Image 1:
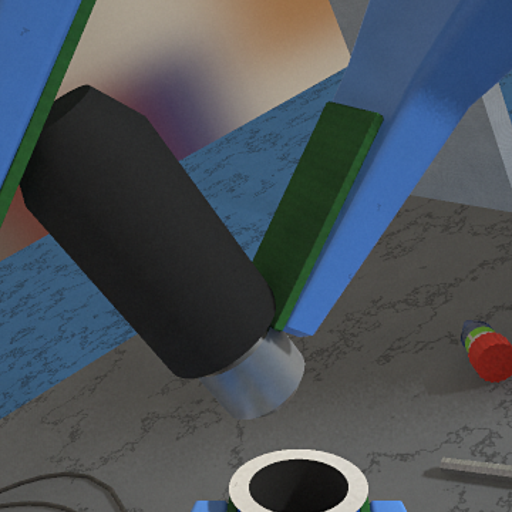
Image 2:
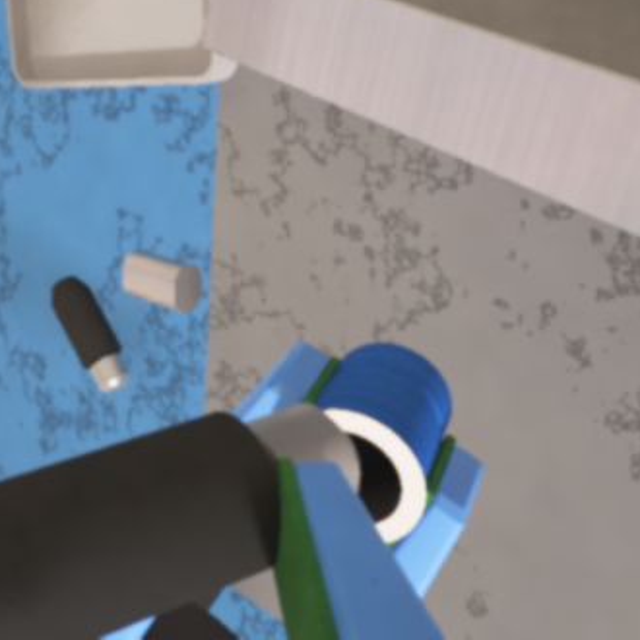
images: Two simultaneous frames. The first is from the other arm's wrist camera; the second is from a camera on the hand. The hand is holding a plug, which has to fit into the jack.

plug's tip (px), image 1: (271, 391)
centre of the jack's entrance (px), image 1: (298, 485)
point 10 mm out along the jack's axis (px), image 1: (298, 426)
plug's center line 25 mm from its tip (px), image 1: (178, 275)
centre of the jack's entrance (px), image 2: (348, 478)
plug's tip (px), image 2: (332, 455)
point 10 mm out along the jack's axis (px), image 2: (326, 520)
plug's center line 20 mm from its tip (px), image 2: (196, 505)
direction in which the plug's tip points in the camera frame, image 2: [0.87, -0.17, 0.46]
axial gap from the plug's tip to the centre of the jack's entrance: 11 mm
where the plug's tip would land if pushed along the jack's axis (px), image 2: (355, 412)
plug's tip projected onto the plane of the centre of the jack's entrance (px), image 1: (272, 452)

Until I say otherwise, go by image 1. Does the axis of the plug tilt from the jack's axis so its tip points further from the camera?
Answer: yes

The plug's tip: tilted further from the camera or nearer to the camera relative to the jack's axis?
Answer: further

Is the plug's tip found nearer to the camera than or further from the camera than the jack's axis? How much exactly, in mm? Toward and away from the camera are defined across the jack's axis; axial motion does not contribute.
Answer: 10 mm further

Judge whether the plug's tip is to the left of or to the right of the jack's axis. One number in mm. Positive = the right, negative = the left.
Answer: -4

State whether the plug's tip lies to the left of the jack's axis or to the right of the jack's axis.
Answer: left

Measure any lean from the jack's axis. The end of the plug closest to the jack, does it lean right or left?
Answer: It leans right.
